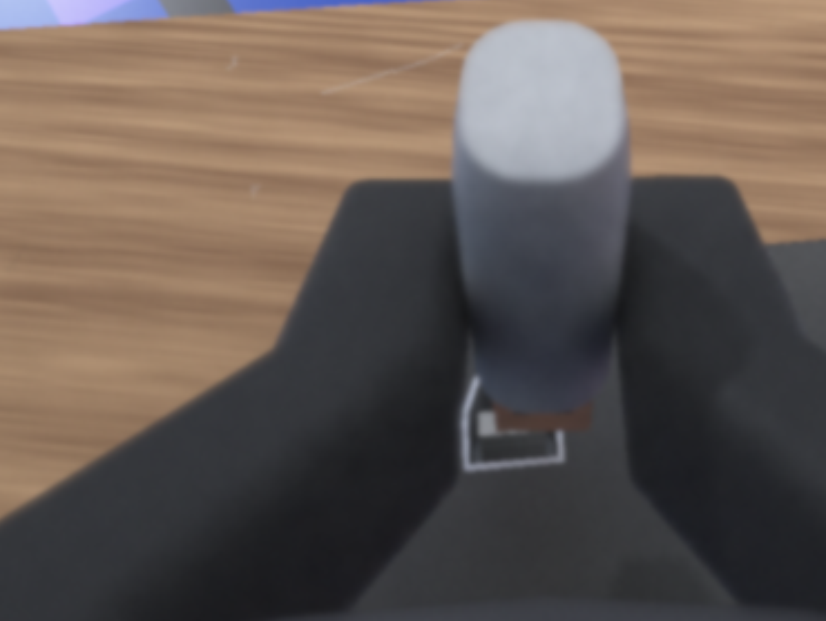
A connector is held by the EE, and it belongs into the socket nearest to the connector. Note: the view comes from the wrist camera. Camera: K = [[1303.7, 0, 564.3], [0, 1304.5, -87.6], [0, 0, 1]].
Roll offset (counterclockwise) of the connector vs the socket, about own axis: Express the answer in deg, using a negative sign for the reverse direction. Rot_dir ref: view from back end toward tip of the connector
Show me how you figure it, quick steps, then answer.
Across its tip, its midline runs from (496, 389) to (589, 387)
Matched to the socket, that would run from (496, 392) to (588, 384)
So it's rolled about 4° clockwise
Final answer: -4

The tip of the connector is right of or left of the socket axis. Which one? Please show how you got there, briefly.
Tip at (542, 388), socket at (511, 418)
Gap along the axis ≈ 15.5 mm
Pushed straight in, it lands at (543, 443)
Its miss has a component of 30.8 px right
Scale that way ≈ 10.41 px/mm
Offset = 30.8 / 10.41 = 3.0 mm
Final answer: Right

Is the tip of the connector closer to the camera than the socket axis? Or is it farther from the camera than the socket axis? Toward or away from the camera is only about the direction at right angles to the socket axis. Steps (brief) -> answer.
Tip at (542, 388), socket at (511, 418)
Gap along the axis ≈ 15.5 mm
Pushed straight in, it lands at (543, 443)
Its miss has a component of 26.2 px closer to the camera
Scale that way ≈ 10.71 px/mm
Offset = 26.2 / 10.71 = 2.4 mm
Final answer: Closer

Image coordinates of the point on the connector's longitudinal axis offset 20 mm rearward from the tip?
(542, 297)

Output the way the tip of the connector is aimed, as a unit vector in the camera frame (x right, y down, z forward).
[-0.01, 0.62, 0.78]

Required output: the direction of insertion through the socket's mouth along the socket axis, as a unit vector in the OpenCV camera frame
[-0.01, 0.62, 0.78]

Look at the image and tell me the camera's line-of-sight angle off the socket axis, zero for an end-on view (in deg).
17
